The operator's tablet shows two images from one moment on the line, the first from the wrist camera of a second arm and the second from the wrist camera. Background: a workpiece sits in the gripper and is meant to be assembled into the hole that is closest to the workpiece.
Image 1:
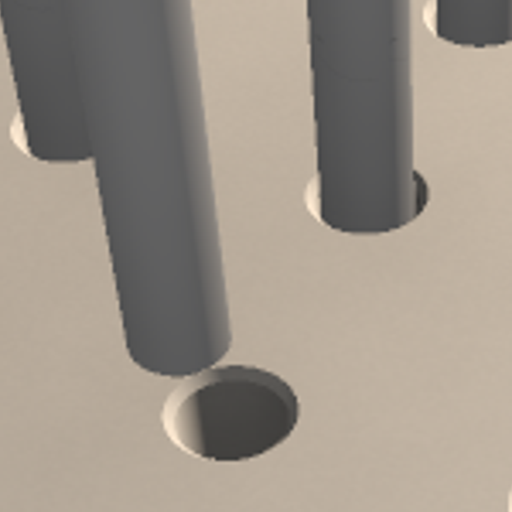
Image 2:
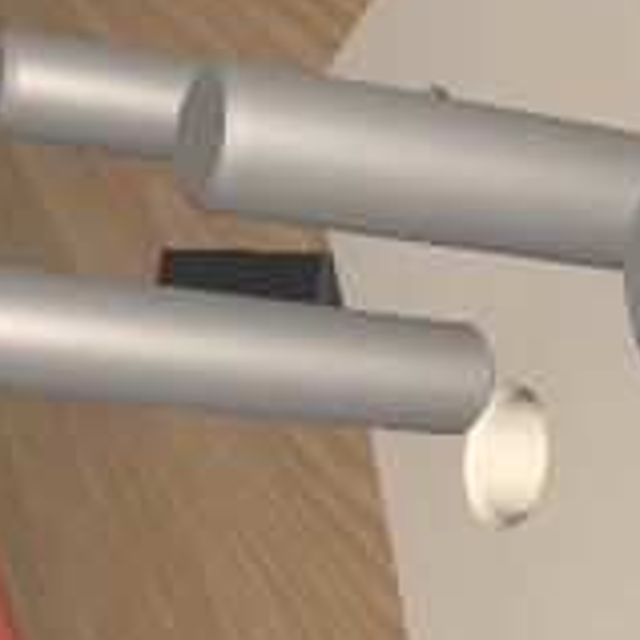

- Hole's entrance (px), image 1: (230, 412)
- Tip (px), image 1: (180, 347)
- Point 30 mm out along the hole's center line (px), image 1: (195, 134)
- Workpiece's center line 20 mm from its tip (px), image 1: (152, 164)
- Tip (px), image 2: (468, 380)
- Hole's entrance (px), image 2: (504, 456)
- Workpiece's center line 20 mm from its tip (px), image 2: (269, 359)
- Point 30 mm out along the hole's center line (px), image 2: (201, 429)
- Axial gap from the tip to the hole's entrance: 4.0 mm
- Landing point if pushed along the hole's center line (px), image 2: (505, 384)
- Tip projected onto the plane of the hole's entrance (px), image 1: (185, 380)
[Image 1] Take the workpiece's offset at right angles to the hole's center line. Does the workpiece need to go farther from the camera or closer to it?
Closer to the camera, by 5.1 mm.
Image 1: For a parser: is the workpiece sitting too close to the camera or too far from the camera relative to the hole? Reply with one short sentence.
It is too far from the camera.
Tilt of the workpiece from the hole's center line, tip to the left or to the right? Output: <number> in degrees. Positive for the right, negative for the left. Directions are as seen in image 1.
0
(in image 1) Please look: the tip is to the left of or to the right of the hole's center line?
Left
